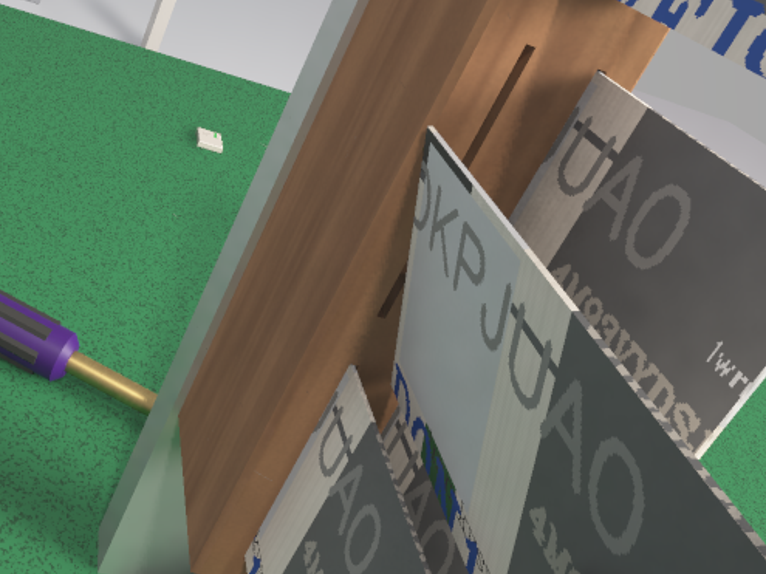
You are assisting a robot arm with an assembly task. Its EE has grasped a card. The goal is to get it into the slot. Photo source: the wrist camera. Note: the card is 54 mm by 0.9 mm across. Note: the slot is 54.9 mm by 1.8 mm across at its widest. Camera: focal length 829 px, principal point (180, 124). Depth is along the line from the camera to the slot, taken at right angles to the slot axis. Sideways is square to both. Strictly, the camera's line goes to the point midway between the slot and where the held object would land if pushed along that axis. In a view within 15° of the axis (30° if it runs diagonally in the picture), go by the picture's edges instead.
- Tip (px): (409, 264)
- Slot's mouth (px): (450, 191)
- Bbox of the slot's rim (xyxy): [377, 47, 534, 316]
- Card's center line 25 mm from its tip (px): (462, 361)
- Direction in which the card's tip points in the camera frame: [-0.06, -0.42, 0.91]
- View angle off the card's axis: 39 degrees
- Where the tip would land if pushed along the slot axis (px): (409, 264)

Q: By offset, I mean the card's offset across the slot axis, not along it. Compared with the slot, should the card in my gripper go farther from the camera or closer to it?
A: It should go closer to the camera.

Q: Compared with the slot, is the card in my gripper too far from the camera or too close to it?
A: It's too far from the camera.

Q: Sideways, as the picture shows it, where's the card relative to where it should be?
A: Too far left

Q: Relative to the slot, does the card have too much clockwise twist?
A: No.

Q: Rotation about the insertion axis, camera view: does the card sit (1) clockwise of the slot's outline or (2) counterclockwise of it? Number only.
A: 2
